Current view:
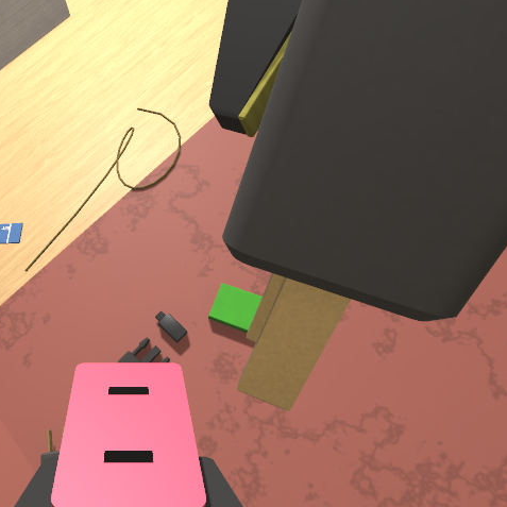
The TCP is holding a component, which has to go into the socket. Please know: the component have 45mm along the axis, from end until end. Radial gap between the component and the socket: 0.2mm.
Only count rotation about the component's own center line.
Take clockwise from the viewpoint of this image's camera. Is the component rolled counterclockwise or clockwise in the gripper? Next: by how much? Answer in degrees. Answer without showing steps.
Counterclockwise, 26 degrees

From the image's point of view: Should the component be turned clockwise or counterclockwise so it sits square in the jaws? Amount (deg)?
Clockwise, 26 degrees

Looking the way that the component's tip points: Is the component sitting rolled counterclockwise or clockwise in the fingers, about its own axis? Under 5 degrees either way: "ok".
Counterclockwise

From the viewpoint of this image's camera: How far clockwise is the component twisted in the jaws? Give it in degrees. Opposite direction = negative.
-26
